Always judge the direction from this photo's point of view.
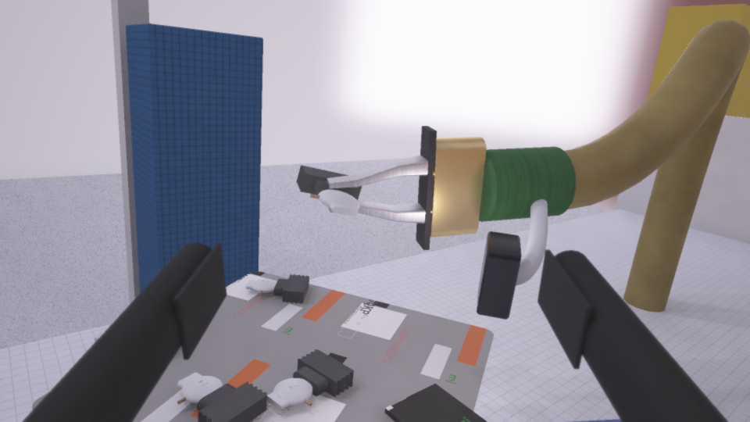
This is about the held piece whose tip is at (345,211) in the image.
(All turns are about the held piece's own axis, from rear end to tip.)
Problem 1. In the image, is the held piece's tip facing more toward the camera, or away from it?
Toward
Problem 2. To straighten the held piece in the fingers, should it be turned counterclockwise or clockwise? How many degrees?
16° counterclockwise
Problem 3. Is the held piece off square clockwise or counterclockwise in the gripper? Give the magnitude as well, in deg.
16° clockwise
